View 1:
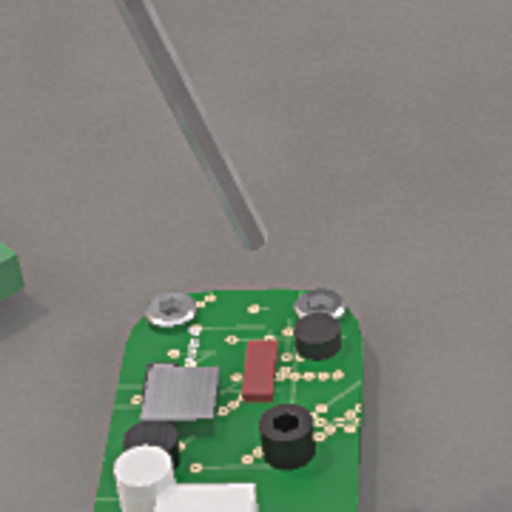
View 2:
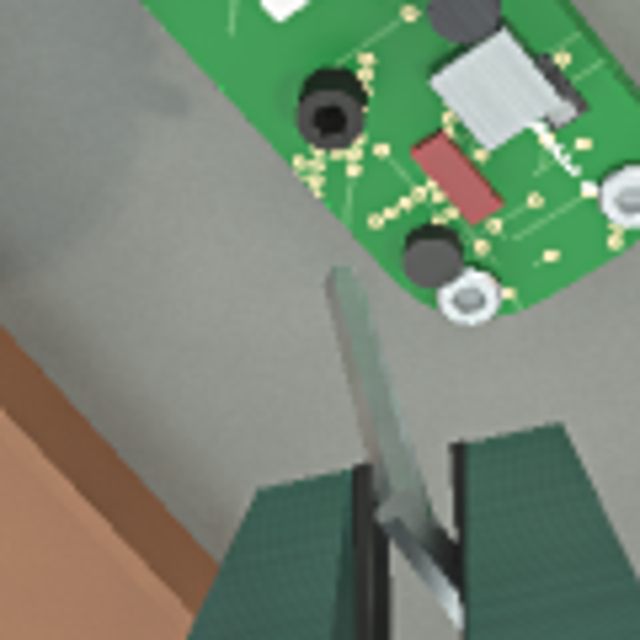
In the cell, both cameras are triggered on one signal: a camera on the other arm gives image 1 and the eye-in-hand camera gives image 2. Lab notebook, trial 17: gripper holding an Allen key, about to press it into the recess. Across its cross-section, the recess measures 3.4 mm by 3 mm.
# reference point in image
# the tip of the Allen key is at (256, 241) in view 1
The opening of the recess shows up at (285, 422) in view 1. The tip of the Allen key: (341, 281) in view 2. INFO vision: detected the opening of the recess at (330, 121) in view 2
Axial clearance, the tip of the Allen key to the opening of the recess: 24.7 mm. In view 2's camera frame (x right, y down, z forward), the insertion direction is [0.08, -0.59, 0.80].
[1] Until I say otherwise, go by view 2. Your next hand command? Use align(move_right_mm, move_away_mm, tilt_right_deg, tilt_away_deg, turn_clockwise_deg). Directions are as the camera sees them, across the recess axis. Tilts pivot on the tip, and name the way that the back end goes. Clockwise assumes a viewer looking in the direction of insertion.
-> align(-2.9, -0.9, -8, 15, -5)
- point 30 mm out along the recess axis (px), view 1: (263, 217)
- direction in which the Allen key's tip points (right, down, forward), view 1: [0.30, 0.68, 0.67]
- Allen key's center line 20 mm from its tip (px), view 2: (368, 375)
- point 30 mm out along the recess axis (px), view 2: (301, 303)
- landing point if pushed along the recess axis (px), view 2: (360, 133)
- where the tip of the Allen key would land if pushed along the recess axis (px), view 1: (275, 406)
